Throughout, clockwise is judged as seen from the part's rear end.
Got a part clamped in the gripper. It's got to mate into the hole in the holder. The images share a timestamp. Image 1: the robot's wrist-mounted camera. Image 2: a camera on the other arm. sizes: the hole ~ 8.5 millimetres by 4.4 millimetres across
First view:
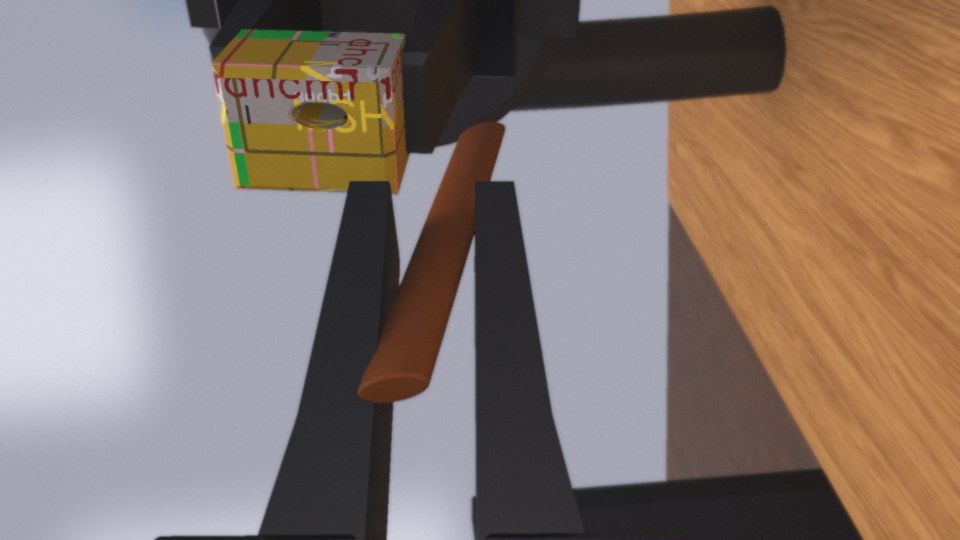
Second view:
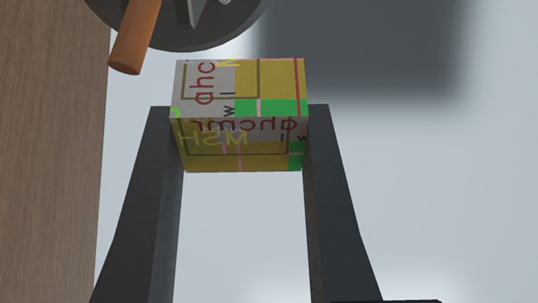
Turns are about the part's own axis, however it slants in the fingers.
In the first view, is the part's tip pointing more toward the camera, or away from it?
Away
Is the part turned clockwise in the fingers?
No
